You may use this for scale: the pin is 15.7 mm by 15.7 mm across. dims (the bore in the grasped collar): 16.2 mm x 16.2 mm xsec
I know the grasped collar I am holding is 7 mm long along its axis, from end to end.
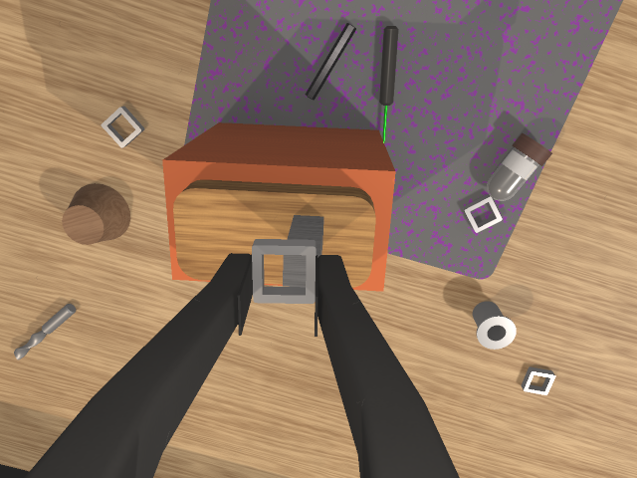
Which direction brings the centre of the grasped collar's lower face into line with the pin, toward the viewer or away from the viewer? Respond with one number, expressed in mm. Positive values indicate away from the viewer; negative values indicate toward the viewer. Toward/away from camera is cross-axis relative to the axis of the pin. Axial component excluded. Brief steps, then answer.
Leading end at (285, 267), pin at (301, 270)
Gap along the axis ≈ 21.4 mm
Pushed straight on, it lands at (290, 245)
Its miss has a component of 22.4 px toward the viewer
Scale that way ≈ 2.13 px/mm
Offset = 22.4 / 2.13 = 10.5 mm
So: 10.5

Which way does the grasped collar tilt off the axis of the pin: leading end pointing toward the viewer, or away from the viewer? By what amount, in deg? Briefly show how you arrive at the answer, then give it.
Leading end at (285, 267)
10 mm back along its center line: (283, 278)
If it were straight, that would be at (282, 279)
The difference has a component of 1.1 px toward the viewer
At about 2.46 px/mm, that's 1.1 / 2.46 = 0.4 mm
Its back end leans asin(0.4 / 10) = 2° that way, so its leading end points away from the viewer
So: Away, 2 degrees

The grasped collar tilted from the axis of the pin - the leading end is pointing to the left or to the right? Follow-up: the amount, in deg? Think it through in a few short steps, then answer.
Leading end at (285, 267)
10 mm back along its center line: (283, 278)
If it were straight, that would be at (282, 279)
The difference has a component of 1.0 px to the right
At about 2.76 px/mm, that's 1.0 / 2.76 = 0.4 mm
Its back end leans asin(0.4 / 10) = 2° that way, so its leading end points to the left
So: Left, 2 degrees

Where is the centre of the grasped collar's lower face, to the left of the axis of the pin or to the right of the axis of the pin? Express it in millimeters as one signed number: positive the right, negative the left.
-6.6

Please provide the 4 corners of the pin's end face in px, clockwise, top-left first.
(283, 253), (320, 255), (318, 288), (282, 286)

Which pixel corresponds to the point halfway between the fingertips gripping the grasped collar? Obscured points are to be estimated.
(284, 271)

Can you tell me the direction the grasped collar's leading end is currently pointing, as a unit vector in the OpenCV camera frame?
[0.00, -0.34, 0.94]

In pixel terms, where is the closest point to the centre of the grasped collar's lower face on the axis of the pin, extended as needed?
(296, 294)
